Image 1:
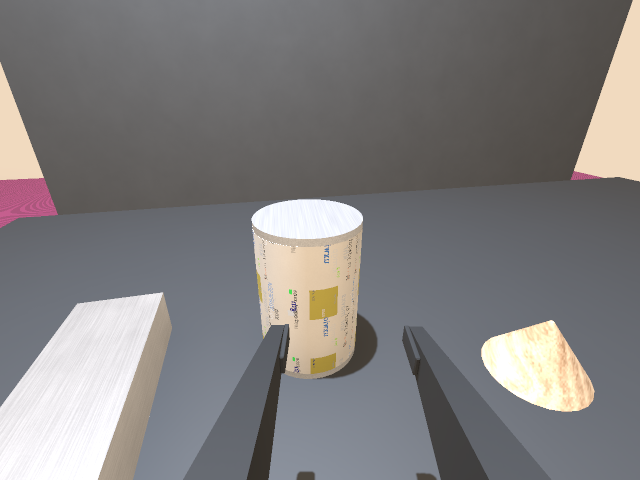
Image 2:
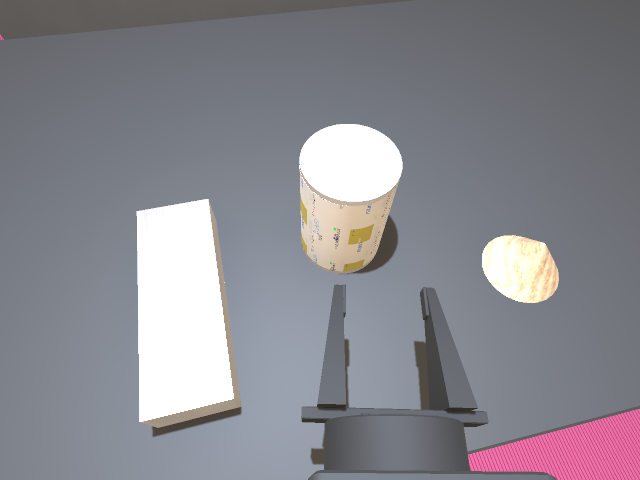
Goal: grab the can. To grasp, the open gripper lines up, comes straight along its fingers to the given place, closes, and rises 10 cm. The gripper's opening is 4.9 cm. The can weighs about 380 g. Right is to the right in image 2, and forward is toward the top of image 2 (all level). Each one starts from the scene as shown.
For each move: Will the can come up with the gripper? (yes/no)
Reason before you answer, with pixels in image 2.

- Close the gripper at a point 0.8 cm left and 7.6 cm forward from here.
Open fingertips: [330, 192] and [396, 195]
Their height above the table: 9.1 cm
Way in: a finger hits the can at [329, 216].
Answer: no

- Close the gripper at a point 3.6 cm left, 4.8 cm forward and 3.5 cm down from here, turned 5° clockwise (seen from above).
Open fingertips: [293, 246] and [355, 252]
Their height above the table: 5.5 cm
Way in: clear.
Between the pads: nothing. They close 0.8 cm short of it.
Answer: no
